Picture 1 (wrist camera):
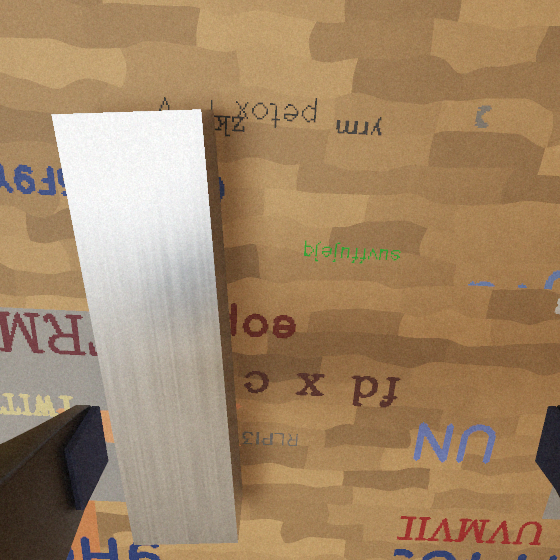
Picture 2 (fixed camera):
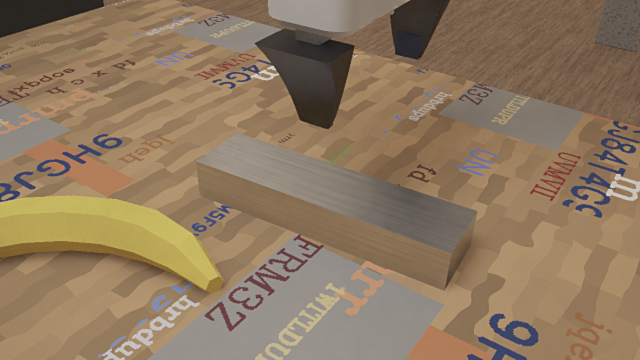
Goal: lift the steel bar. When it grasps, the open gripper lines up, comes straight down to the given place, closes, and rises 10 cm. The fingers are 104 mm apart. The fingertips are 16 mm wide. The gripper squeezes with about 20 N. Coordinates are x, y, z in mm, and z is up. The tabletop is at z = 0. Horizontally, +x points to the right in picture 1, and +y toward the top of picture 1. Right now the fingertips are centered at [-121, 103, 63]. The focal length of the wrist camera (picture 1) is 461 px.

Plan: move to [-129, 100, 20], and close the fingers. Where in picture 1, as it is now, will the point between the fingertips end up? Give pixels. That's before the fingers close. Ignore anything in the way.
[289, 353]

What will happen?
A finger hits the steel bar on the way in.
